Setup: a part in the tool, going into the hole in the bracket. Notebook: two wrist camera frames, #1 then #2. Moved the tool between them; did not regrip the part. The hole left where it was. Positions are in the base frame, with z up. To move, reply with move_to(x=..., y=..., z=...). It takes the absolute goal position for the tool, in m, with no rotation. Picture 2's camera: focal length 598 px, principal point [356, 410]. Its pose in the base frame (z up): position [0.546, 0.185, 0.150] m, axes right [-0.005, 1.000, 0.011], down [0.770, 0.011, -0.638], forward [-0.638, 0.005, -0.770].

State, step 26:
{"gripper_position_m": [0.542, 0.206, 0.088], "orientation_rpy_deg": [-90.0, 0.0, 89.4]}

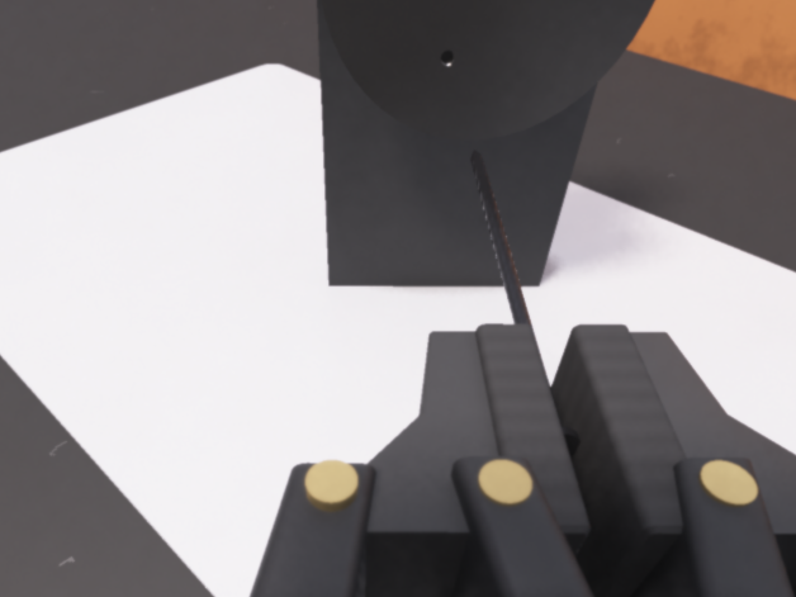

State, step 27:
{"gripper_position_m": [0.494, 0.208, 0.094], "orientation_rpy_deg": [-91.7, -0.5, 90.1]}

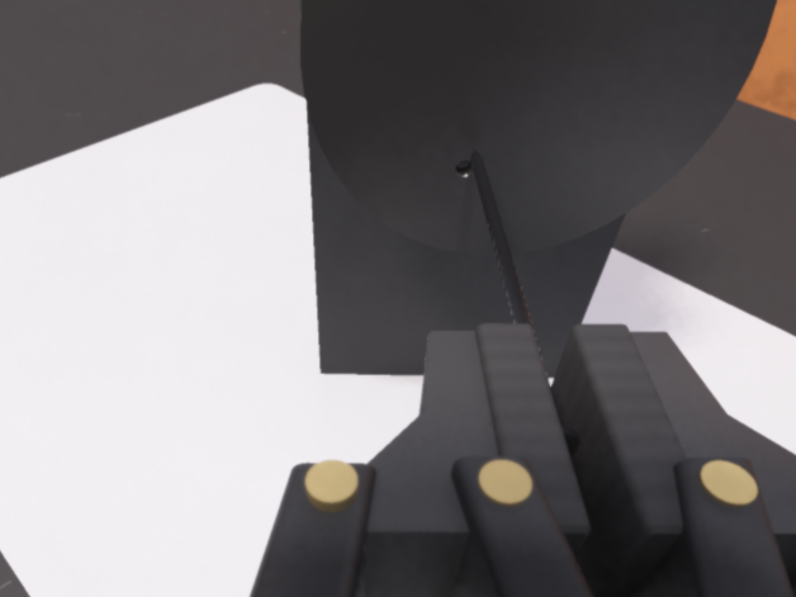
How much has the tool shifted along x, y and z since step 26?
[-0.048, 0.002, 0.006]
